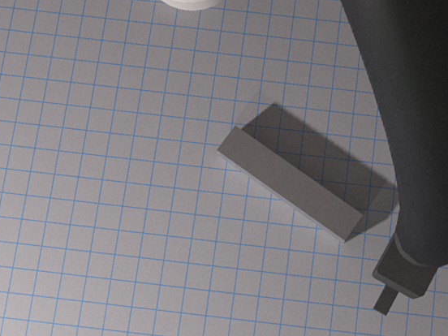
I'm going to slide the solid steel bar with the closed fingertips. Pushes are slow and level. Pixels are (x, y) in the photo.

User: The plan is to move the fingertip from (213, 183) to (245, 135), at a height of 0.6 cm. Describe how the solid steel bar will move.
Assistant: It slides, and turns clockwise by about 25° (seen from above).

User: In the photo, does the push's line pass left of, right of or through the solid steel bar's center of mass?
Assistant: Left of it

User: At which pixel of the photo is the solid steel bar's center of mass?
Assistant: (289, 184)
